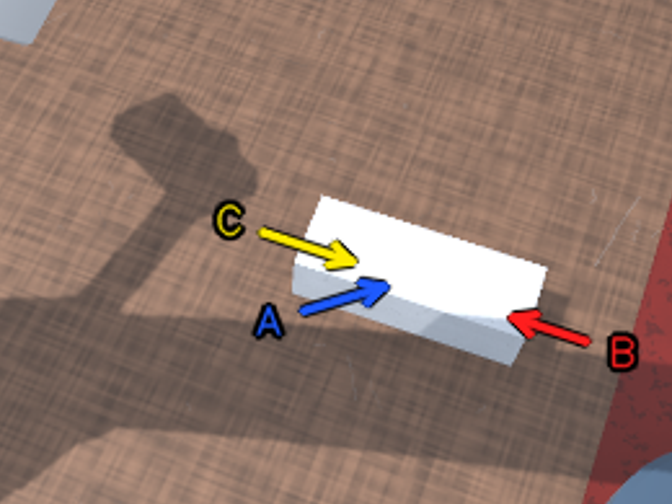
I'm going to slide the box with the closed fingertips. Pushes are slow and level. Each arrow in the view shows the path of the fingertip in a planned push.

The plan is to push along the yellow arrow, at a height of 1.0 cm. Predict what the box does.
It slides along with almost no turn.
